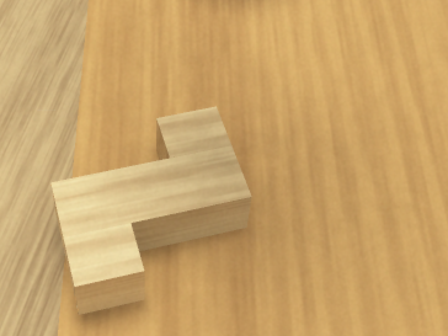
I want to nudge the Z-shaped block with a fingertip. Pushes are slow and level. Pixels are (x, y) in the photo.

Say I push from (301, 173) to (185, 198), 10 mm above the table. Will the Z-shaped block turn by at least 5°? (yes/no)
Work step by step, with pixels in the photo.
In the photo, it goes mostly left.
The center of mass is at (150, 205).
The push's line passes through the center of mass.
Pushing left, through the center of mass, slides it with almost no turn.
Answer: no
